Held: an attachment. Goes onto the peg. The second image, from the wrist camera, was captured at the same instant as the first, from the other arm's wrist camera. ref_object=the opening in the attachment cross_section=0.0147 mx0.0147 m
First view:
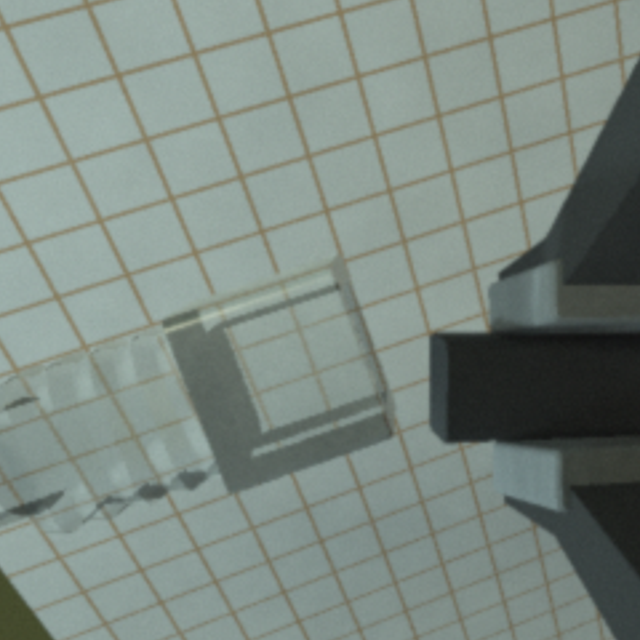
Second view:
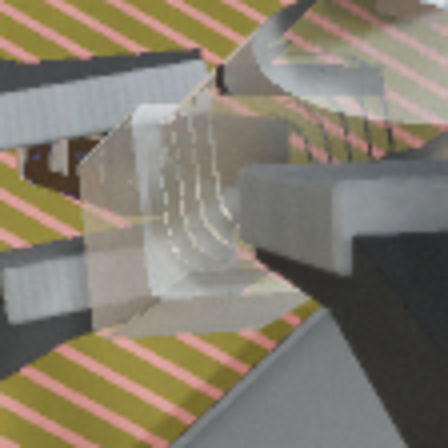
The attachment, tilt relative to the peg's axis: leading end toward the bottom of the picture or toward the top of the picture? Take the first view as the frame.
up
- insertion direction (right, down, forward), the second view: [-0.33, 0.06, 0.94]
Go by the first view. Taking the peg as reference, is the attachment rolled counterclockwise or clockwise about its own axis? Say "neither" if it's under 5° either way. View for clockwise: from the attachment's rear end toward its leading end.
neither
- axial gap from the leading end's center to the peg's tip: 11 mm
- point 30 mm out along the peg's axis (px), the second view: (305, 184)
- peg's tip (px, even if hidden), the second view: (238, 172)
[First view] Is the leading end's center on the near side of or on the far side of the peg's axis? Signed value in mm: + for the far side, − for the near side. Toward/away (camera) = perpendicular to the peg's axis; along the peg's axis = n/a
-12
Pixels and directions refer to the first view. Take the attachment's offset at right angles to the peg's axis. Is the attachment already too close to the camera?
Yes
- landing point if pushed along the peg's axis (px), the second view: (154, 237)
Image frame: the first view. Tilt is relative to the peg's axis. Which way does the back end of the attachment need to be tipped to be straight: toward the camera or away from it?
The back end needs to be tipped toward the camera.
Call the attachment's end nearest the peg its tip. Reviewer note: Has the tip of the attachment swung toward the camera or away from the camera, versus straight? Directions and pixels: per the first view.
The tip has swung 11.9° toward the camera.
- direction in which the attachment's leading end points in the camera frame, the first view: [0.94, -0.33, 0.12]
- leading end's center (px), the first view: (366, 340)
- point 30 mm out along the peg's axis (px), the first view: (199, 393)
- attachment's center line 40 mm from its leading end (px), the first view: (37, 452)
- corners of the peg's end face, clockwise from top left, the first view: (429, 331), (447, 341), (446, 446), (428, 428)
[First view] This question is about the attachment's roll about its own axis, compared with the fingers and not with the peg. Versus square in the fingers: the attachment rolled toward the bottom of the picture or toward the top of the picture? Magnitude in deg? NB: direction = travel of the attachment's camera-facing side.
down, 1.6°
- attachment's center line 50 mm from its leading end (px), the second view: (353, 103)
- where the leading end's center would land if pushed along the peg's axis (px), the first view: (453, 339)
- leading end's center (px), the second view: (172, 244)
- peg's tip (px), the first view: (437, 386)
